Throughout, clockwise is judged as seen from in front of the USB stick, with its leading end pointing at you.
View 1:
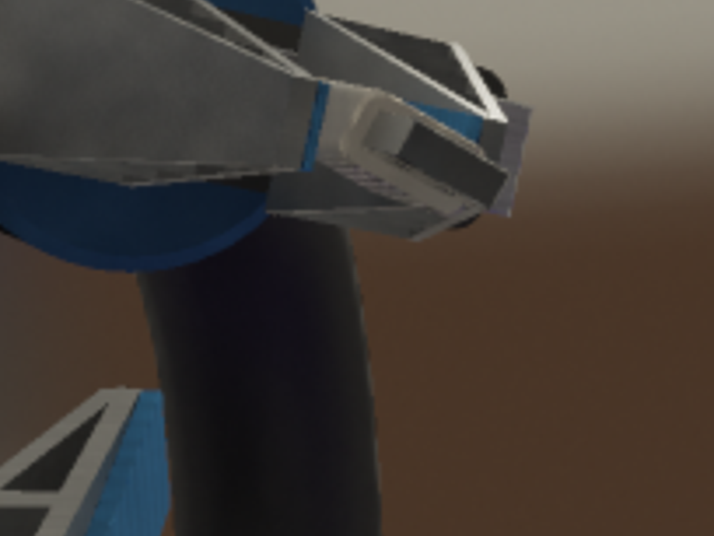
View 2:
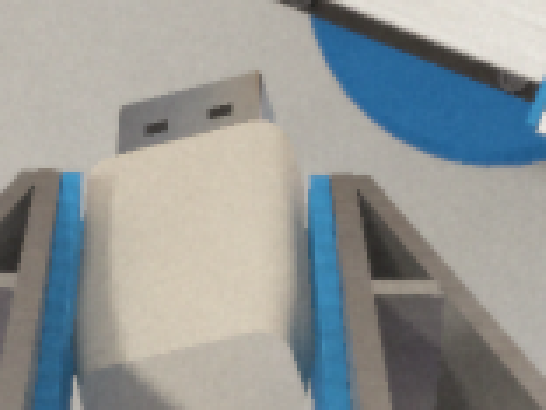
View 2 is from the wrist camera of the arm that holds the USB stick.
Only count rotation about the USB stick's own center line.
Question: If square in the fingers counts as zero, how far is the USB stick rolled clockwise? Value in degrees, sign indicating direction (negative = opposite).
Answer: 17.2
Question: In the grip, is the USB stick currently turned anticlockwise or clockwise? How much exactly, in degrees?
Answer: Clockwise, 17.2 degrees
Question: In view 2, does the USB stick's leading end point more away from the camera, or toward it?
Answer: Away
